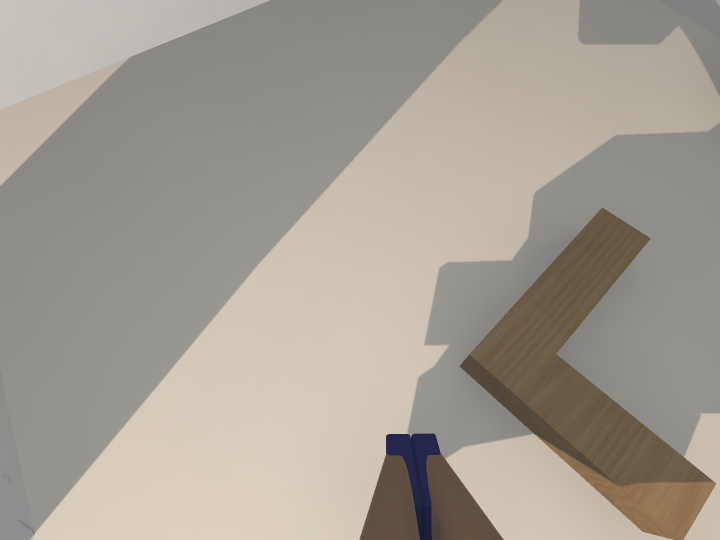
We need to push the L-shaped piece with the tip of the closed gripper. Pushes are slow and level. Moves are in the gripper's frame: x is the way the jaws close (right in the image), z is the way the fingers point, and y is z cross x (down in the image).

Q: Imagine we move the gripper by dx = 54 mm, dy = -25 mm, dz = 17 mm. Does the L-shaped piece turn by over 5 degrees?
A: No
